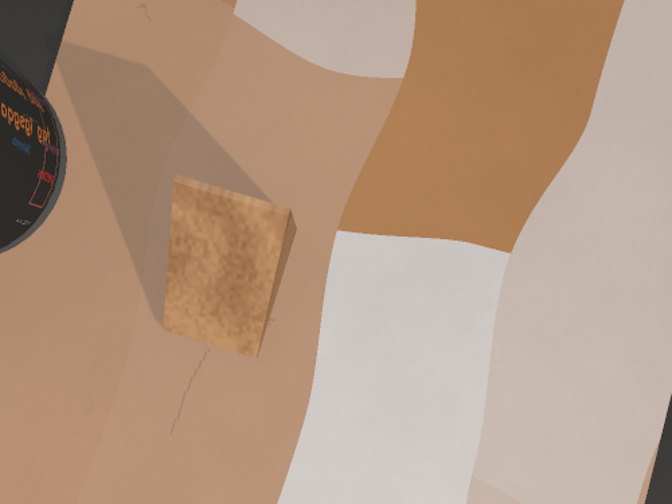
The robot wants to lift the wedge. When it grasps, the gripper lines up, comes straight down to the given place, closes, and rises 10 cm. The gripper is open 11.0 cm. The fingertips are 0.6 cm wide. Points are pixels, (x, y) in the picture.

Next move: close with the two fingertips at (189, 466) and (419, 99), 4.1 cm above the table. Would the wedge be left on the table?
Yes
